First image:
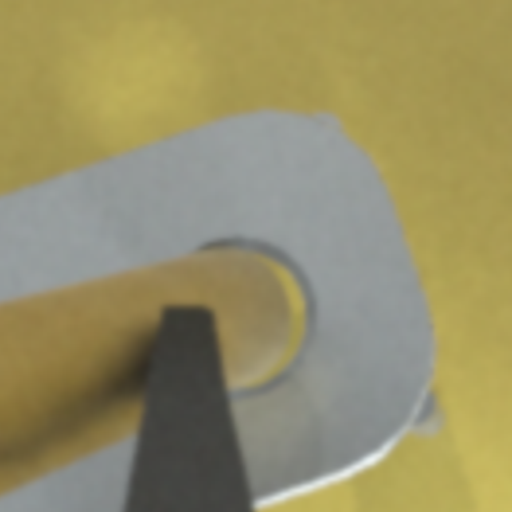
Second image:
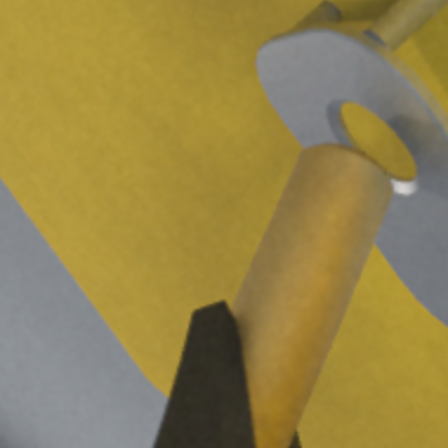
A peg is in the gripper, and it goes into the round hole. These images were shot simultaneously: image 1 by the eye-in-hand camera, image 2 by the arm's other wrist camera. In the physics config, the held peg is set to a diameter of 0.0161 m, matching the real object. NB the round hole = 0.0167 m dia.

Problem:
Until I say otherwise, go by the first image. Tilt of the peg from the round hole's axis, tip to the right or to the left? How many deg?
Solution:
right, 12.8°

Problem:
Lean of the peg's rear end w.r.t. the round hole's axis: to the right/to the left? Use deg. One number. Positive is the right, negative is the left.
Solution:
-12.8

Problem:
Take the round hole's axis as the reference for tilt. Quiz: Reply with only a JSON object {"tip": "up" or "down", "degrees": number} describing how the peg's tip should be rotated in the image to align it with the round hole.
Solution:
{"tip": "down", "degrees": 16.6}

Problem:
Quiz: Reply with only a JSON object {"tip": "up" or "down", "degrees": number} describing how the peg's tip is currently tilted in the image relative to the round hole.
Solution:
{"tip": "up", "degrees": 16.6}

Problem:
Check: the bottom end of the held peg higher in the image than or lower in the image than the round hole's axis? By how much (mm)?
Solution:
lower, 0.4 mm

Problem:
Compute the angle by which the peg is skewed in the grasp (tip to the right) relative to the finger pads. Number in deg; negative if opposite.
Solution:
16.4

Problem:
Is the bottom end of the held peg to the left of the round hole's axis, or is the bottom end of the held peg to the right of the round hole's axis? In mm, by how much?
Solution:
right, 0.8 mm
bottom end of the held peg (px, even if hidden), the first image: (233, 314)
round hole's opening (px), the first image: (235, 317)
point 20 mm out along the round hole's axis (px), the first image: (200, 289)
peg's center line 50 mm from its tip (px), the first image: (4, 394)
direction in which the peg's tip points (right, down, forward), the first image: [0.28, -0.10, 0.95]
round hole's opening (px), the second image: (372, 147)
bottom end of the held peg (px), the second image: (350, 164)
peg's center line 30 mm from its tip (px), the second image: (278, 332)
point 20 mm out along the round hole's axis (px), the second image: (287, 228)
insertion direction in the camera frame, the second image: [0.71, -0.70, 0.08]
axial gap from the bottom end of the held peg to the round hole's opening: 5.2 mm
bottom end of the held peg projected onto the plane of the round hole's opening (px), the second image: (372, 144)
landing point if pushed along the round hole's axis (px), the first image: (241, 320)
